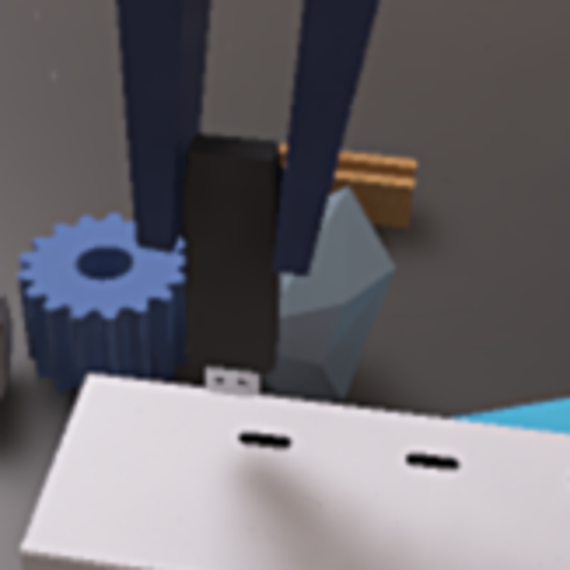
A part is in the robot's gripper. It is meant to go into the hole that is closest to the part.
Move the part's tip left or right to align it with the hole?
Right
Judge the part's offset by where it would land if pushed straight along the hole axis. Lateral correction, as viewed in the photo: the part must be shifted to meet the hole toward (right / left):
Right
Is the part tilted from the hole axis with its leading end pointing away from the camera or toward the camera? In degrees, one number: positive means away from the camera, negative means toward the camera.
1
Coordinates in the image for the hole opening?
(264, 440)
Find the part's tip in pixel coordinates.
(232, 391)
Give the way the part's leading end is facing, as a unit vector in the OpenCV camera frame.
[-0.03, 0.71, 0.71]
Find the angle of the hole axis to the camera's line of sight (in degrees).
45°
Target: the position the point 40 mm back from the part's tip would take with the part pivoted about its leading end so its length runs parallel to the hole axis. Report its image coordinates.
(234, 178)
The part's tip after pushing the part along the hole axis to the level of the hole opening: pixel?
(232, 430)
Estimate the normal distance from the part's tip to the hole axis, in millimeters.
6 mm
